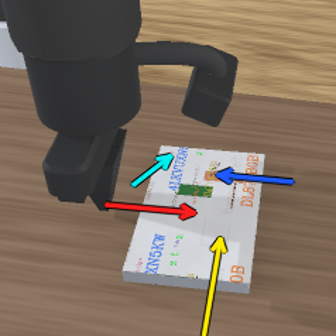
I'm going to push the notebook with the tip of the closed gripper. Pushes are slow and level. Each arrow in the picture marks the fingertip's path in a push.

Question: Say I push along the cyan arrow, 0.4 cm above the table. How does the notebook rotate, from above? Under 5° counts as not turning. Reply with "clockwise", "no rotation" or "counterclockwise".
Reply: clockwise
